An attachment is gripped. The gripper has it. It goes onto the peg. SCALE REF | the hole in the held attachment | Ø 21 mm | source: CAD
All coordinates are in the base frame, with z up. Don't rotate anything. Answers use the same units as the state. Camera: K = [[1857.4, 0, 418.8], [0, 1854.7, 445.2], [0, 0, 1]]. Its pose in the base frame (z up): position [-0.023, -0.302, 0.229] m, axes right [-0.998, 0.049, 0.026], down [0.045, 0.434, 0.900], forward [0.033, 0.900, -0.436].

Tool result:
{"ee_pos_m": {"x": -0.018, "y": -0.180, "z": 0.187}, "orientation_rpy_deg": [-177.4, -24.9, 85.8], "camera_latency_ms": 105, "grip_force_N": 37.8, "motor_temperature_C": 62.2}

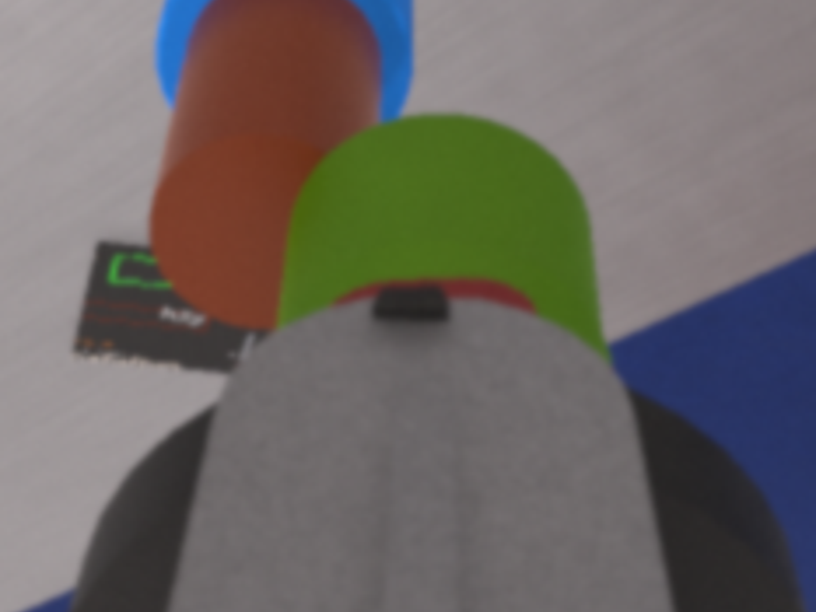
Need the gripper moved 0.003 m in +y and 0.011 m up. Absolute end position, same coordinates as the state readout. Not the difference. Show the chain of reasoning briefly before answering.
Now at {"x": -0.018, "y": -0.180, "z": 0.187}
Move by {"x": 0.000, "y": 0.003, "z": 0.011}
x: -0.018 + 0.000 = -0.018
y: -0.180 + 0.003 = -0.177
z: 0.187 + 0.011 = 0.198
Answer: {"x": -0.018, "y": -0.177, "z": 0.198}
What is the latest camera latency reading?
105 ms
